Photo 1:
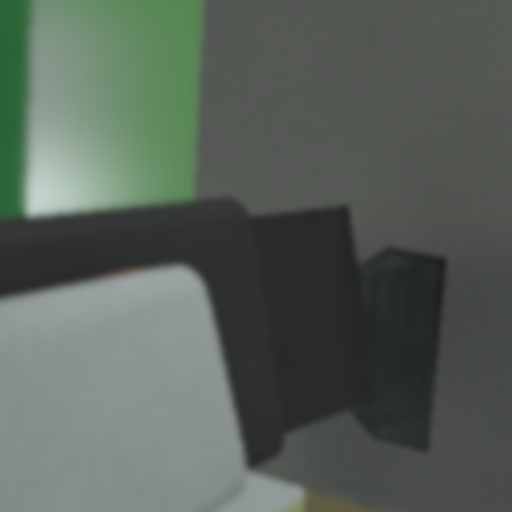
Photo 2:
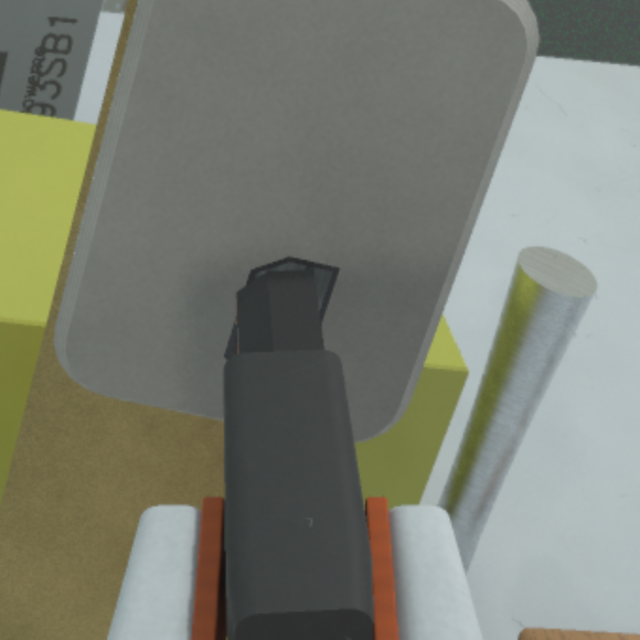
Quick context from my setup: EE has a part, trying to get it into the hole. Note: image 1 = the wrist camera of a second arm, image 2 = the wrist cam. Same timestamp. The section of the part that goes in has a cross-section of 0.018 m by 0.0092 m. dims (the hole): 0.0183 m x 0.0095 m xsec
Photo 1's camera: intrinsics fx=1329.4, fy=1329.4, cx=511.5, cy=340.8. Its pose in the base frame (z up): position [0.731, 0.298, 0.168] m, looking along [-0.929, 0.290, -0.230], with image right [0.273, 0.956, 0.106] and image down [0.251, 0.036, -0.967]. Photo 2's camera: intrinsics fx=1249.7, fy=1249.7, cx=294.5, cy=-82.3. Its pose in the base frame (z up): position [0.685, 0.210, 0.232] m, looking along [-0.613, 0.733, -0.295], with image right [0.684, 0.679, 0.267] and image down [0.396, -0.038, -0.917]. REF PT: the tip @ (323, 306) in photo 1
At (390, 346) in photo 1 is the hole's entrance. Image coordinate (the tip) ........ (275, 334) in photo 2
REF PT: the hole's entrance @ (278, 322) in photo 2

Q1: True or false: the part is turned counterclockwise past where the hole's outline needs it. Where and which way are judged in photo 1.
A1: True
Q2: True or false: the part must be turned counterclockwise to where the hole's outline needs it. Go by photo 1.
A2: False
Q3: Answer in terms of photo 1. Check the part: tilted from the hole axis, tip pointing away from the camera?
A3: Yes
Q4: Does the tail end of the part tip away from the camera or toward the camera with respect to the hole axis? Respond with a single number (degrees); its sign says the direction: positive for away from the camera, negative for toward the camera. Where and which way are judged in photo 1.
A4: -2
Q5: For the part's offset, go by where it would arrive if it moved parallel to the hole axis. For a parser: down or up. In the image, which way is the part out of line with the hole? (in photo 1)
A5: up
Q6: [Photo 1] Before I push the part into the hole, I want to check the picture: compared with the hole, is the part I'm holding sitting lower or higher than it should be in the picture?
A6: higher
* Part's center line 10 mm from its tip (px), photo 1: (259, 321)
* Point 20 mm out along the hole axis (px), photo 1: (264, 383)
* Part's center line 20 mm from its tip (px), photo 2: (284, 453)
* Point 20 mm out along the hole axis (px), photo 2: (280, 431)
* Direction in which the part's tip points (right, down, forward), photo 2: [-0.06, -0.31, 0.95]
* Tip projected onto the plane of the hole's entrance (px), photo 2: (274, 287)
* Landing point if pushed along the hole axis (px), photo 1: (379, 293)
